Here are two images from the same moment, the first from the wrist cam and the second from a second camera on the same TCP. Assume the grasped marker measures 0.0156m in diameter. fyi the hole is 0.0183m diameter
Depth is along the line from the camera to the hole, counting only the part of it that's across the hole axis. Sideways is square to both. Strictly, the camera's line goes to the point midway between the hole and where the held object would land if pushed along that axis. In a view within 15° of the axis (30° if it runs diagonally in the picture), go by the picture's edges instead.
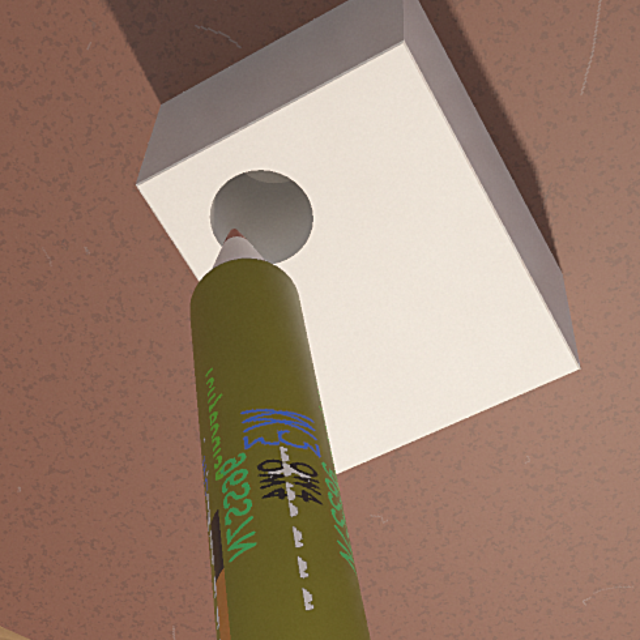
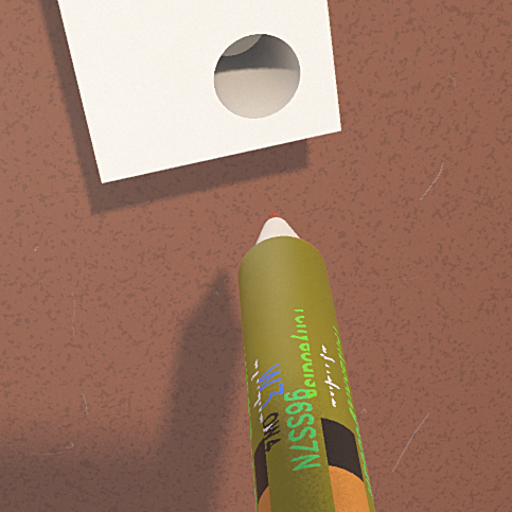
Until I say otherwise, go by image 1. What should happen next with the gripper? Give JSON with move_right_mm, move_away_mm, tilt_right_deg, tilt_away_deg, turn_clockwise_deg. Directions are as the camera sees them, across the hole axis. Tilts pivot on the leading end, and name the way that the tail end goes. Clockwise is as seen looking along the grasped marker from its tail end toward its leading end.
{"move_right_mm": 4.0, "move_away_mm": 13.2, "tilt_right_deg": -8, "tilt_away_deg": 2, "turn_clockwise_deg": 0}

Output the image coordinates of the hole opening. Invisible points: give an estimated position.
[261, 218]

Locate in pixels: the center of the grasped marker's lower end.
[234, 233]

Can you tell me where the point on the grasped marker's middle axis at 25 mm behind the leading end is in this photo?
[245, 308]

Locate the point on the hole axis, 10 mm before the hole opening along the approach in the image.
[257, 243]

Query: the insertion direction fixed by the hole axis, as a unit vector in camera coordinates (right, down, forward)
[0.11, -0.57, 0.82]

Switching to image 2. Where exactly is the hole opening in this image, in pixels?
[257, 77]

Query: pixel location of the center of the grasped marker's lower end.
[273, 214]

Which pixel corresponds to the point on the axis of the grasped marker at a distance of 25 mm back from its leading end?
[282, 276]

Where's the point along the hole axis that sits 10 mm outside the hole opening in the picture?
[266, 96]

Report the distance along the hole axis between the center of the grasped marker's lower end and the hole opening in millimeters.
34.7 mm

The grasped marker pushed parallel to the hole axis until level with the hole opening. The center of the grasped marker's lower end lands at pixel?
[241, 138]

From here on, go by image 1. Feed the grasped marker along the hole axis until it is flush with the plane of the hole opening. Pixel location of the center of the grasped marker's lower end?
[250, 145]

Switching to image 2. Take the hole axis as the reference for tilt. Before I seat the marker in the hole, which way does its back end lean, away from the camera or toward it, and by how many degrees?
Toward the camera, by 5.3 degrees.
